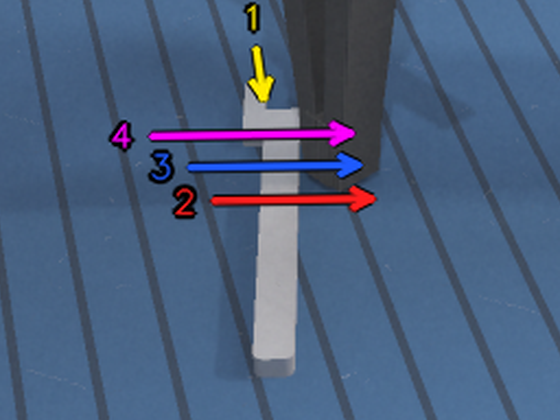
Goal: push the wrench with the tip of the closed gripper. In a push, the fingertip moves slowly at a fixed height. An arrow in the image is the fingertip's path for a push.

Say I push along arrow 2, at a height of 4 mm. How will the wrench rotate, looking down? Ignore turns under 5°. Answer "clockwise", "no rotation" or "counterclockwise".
clockwise
